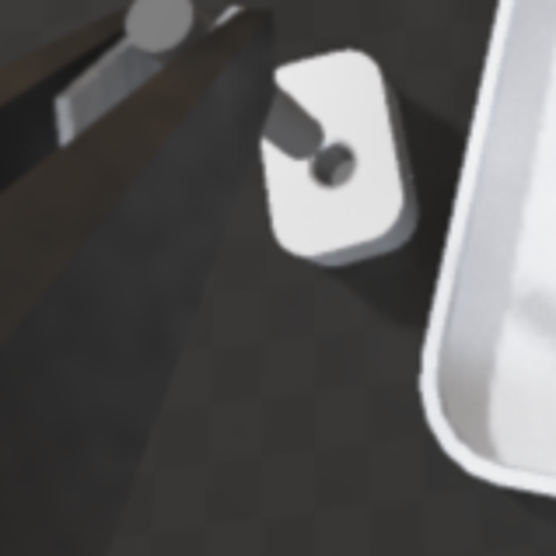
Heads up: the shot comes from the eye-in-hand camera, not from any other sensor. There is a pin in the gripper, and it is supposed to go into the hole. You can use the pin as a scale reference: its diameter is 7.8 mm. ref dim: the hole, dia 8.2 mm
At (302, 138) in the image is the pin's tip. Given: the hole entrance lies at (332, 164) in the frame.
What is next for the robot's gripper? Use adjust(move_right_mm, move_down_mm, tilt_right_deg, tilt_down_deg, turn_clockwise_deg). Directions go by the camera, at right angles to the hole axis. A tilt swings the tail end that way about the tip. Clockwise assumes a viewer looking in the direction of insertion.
adjust(0.0, 0.2, 0, 0, 0)

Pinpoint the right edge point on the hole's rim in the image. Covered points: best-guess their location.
(353, 164)

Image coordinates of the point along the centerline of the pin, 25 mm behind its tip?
(263, 105)

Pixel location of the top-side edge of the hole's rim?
(334, 142)

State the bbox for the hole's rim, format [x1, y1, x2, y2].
[311, 142, 353, 185]

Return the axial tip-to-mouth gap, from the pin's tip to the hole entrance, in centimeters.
2.43

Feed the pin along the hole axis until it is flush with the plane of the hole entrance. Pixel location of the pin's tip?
(332, 163)
